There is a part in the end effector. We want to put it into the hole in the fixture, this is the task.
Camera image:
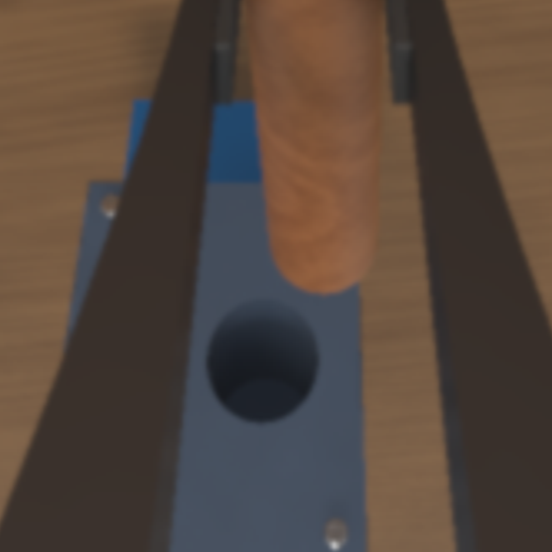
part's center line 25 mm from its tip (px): [320, 167]
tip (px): [323, 235]

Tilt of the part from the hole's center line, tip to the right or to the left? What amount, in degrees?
2.3° right
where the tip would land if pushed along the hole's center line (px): [320, 306]
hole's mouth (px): [262, 358]
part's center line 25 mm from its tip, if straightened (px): [327, 167]
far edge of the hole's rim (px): [264, 299]
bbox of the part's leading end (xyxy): [269, 182, 377, 293]

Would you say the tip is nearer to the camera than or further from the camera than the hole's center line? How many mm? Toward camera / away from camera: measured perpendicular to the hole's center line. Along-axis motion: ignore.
9 mm further

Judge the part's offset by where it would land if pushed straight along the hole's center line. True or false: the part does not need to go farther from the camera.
True
